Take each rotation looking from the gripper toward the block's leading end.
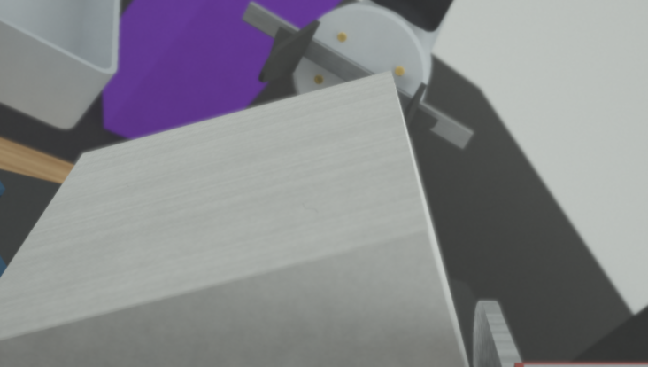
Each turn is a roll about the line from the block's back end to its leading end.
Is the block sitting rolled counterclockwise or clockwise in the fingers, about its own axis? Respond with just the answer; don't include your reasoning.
Counterclockwise

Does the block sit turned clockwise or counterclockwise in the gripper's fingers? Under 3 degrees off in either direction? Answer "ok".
Counterclockwise
